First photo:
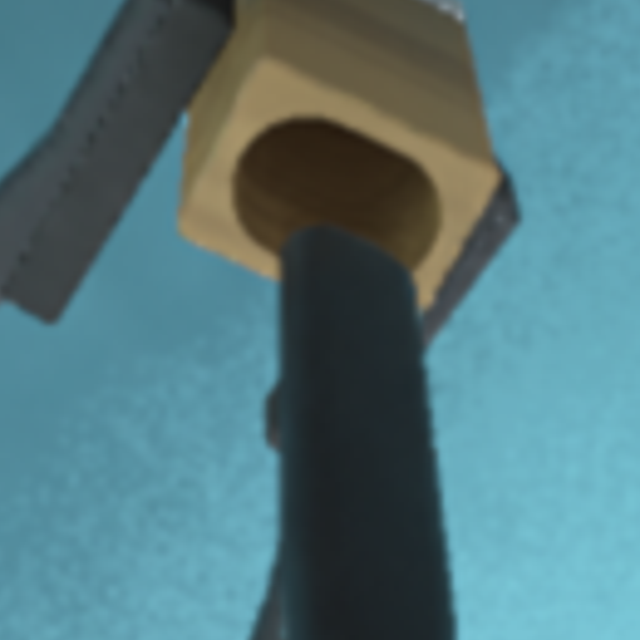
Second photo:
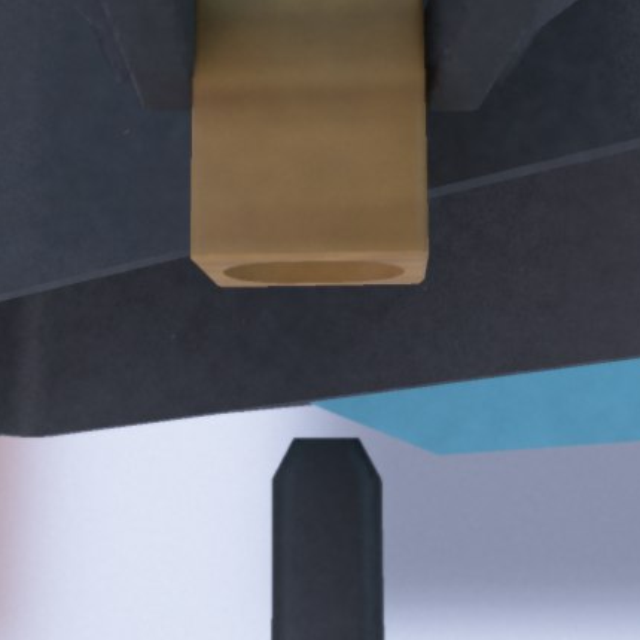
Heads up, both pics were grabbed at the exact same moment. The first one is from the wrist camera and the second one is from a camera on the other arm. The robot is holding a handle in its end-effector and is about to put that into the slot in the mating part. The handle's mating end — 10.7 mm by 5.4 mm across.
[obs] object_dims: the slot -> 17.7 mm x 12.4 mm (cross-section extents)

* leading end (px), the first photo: [346, 253]
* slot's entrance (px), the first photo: [336, 204]
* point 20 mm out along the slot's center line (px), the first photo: [342, 313]
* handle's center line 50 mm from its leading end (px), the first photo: [368, 630]
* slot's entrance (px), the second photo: [313, 272]
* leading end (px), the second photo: [326, 437]
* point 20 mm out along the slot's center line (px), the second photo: [314, 480]
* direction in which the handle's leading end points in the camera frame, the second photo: [0.00, -0.99, 0.16]
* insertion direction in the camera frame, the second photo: [0.00, -0.99, 0.16]
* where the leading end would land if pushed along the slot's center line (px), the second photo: [325, 277]
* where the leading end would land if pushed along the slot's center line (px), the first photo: [341, 170]

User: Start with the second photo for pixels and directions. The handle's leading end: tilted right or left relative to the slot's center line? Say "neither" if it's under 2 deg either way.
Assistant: neither

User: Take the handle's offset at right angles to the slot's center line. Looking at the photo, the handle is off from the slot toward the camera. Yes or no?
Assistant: No

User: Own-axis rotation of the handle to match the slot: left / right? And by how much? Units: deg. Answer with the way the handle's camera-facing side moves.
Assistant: 0 deg

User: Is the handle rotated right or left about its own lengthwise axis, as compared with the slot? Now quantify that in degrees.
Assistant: 0 deg

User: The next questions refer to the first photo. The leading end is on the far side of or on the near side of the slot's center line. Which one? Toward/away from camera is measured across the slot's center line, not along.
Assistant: near side

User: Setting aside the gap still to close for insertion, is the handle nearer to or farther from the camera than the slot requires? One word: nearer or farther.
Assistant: nearer
